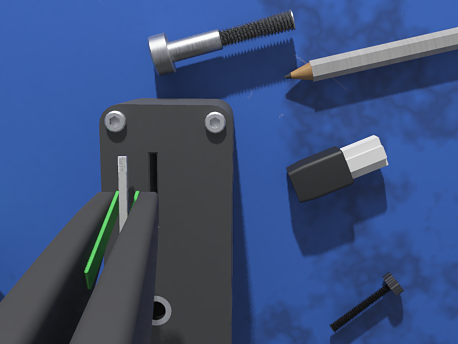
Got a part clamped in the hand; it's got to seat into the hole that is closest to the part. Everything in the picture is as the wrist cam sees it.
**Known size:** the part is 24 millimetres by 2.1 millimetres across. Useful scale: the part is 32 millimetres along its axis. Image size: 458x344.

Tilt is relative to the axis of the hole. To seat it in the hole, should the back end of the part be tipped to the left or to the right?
left
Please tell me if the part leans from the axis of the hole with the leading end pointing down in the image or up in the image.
down
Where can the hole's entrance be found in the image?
[153, 190]
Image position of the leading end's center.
[125, 193]
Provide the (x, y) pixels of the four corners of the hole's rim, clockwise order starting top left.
[149, 153], [156, 153], [157, 225], [150, 225]
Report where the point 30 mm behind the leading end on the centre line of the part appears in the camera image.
[123, 202]
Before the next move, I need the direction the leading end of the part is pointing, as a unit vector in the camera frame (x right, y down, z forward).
[-0.19, -0.03, 0.98]
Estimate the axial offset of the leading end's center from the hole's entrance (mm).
6.8 mm
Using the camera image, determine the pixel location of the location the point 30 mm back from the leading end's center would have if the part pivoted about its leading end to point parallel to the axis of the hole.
[101, 218]
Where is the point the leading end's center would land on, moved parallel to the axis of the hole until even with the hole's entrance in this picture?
[129, 189]
